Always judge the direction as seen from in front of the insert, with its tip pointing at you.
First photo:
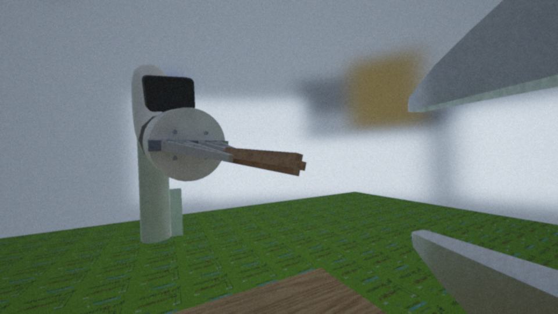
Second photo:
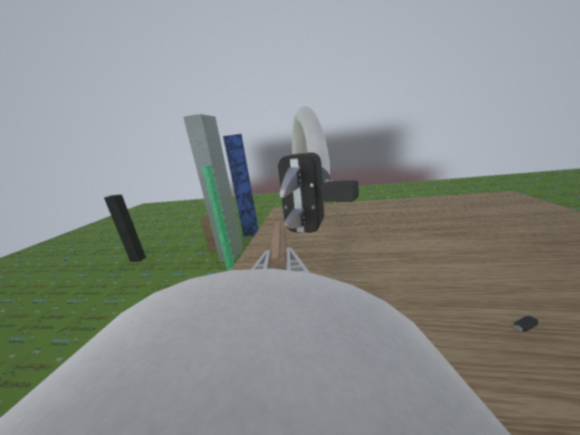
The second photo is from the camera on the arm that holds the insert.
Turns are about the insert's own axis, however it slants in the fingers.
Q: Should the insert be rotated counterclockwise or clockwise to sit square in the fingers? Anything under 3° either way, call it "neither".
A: Counterclockwise
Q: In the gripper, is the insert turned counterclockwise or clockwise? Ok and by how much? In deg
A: Clockwise, 13.1°
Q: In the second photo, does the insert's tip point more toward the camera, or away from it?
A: Away
